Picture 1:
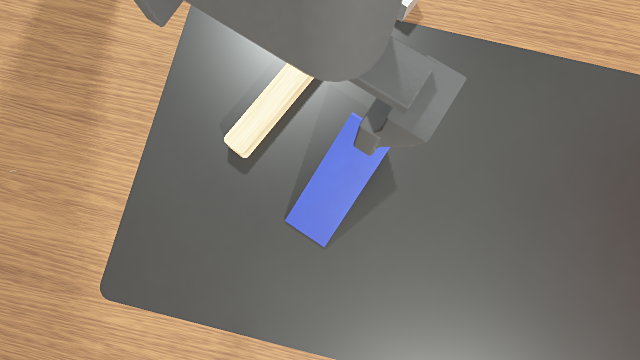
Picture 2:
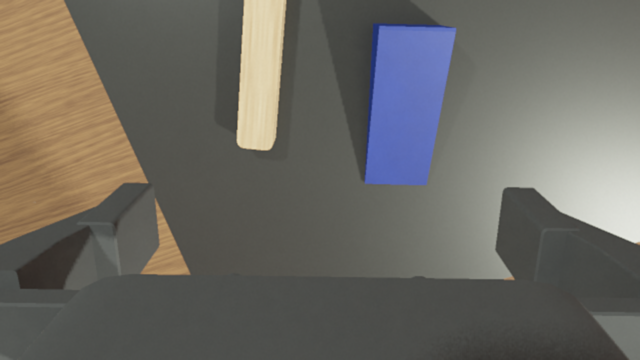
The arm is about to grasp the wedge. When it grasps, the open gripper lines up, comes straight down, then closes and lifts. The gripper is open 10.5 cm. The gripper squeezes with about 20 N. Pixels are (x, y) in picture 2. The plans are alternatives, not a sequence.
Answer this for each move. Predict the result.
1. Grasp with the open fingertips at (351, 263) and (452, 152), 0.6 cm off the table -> A finger catches its edge, and pushes it aside.
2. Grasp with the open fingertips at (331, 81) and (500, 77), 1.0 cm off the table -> It's held firmly, and lifts cleanly.
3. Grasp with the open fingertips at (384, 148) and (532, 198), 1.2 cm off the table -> A finger hits the wedge on the way in.
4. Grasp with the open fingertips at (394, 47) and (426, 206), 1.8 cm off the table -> A finger hits the wedge on the way in.
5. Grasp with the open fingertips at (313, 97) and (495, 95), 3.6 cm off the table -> The fingers miss it, and close on air.
